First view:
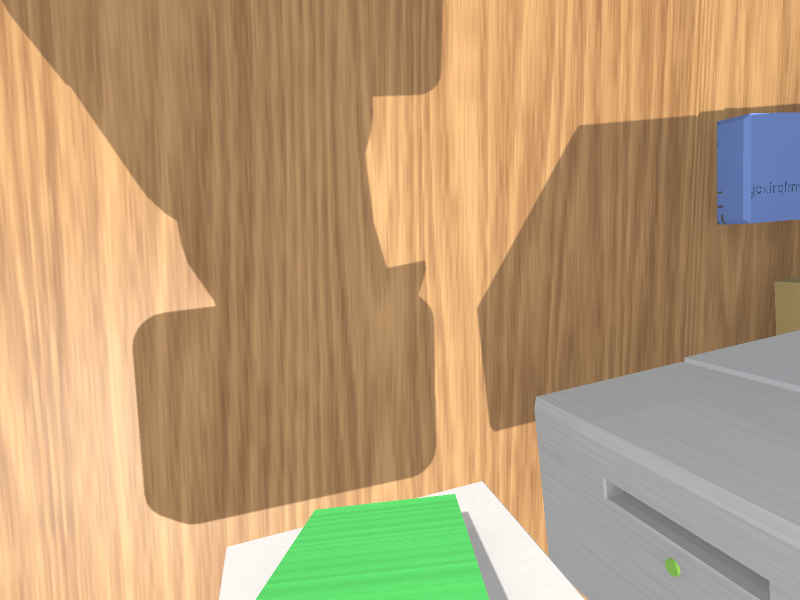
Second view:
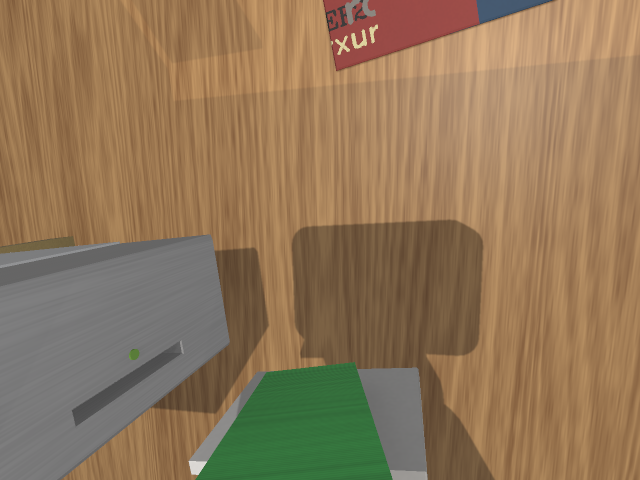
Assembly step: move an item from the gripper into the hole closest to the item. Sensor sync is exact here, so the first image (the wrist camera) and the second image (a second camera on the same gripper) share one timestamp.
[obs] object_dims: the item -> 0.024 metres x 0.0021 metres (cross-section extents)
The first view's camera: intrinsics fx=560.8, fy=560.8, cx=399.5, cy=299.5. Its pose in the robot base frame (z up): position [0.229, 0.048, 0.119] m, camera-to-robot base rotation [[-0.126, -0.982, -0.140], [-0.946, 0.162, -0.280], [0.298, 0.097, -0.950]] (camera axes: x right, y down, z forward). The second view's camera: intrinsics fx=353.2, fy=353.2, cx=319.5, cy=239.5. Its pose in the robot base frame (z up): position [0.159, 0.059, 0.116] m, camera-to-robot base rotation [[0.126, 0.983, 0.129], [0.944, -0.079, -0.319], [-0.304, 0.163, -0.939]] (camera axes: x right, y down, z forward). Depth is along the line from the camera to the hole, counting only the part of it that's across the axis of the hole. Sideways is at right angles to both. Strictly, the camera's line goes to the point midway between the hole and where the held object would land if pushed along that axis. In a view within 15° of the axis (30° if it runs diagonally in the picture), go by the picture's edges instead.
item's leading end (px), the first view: (525, 537)
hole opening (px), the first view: (671, 532)
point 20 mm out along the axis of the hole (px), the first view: (522, 583)
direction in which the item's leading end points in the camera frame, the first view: [0.96, -0.18, 0.20]
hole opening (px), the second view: (137, 376)
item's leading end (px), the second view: (229, 413)
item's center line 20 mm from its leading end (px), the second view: (343, 414)
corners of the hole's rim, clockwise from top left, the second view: (73, 410), (180, 341), (182, 353), (77, 426)
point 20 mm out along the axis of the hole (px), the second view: (229, 381)
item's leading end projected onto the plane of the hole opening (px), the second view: (141, 405)
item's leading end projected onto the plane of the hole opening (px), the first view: (672, 490)
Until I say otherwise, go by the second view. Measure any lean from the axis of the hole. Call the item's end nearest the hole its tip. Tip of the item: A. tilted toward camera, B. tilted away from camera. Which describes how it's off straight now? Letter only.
A
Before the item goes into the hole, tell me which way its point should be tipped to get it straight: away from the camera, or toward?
Away
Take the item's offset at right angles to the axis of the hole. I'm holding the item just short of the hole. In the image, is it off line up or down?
down
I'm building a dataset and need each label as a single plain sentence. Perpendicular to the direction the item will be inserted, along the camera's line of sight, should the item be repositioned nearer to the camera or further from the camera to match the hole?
It should be repositioned nearer to the camera.
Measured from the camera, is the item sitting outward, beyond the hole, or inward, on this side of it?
Outward
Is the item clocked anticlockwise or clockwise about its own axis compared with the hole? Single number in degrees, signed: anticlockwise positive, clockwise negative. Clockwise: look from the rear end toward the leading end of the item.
0.2
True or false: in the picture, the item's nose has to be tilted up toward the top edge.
True
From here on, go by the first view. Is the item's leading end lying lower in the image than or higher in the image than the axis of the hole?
higher
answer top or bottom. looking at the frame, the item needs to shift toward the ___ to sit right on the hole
bottom
